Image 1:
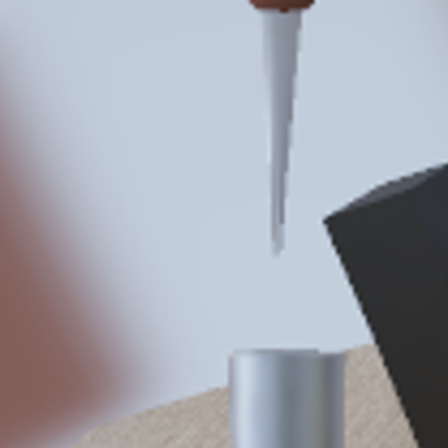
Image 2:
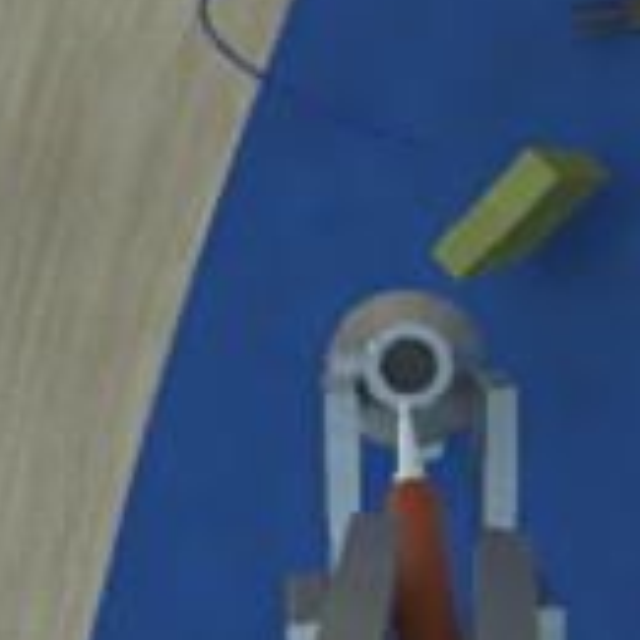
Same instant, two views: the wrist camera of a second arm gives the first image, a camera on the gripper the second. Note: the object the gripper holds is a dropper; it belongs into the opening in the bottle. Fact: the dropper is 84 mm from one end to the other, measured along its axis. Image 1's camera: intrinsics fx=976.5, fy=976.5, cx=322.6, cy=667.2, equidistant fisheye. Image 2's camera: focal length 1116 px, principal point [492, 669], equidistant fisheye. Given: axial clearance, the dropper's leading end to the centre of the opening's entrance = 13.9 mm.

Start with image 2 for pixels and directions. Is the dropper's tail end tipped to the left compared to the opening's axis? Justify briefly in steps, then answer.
Tip at [403, 403]
50 mm back along its center line: [418, 550]
If it were straight, that would be at [403, 410]
The difference has a component of 14.3 px to the right
At about 7.17 px/mm, that's 14.3 / 7.17 = 2.0 mm
Its tail end leans asin(2.0 / 50) = 2° that way, so its tip points to the left
Answer: no
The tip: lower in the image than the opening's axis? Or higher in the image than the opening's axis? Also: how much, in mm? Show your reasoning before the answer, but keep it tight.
Tip at [403, 403], opening at [408, 365]
Gap along the axis ≈ 13.9 mm
Pushed straight in, it lands at [403, 402]
Its miss has a component of 36.2 px toward the bottom of the picture
Scale that way ≈ 5.14 px/mm
Offset = 36.2 / 5.14 = 7.0 mm
Answer: lower, 7.0 mm
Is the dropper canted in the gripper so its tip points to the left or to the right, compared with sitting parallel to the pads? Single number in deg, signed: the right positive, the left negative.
-7
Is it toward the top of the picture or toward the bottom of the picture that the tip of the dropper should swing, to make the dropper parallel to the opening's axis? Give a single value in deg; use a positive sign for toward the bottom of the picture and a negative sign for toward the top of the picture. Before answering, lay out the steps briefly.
Tip at [403, 403]
50 mm back along its center line: [418, 550]
If it were straight, that would be at [403, 410]
The difference has a component of 143.2 px toward the bottom of the picture
At about 7.11 px/mm, that's 143.2 / 7.11 = 20.1 mm
Its tail end leans asin(20.1 / 50) = 24° that way, so its tip points toward the top of the picture
Answer: 24
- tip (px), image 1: [276, 254]
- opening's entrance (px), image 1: [287, 351]
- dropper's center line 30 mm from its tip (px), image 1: [280, 42]
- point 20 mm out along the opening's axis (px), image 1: [287, 216]
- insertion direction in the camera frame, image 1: [-0.01, 0.94, 0.35]
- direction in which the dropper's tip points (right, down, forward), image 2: [-0.11, -0.62, 0.78]
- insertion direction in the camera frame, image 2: [-0.08, -0.25, 0.96]
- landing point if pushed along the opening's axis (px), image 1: [276, 353]
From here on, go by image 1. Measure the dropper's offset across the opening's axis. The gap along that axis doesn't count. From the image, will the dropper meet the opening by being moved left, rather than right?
No
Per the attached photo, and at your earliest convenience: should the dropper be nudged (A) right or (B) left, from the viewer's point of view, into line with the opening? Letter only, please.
A
